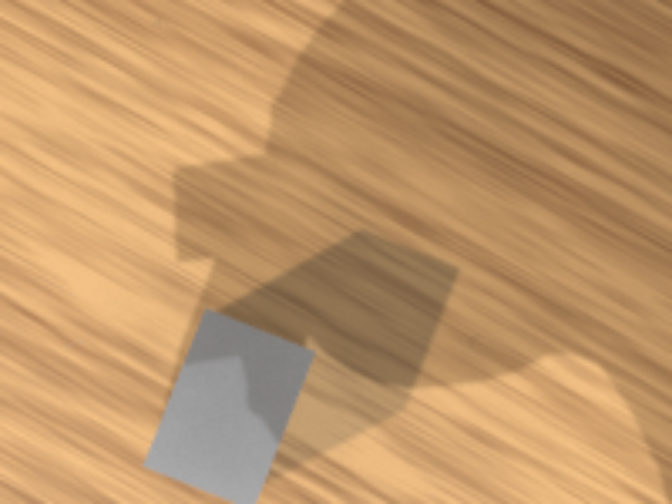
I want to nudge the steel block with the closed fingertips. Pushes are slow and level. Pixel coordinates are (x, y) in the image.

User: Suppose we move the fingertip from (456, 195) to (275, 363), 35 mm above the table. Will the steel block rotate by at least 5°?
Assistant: No
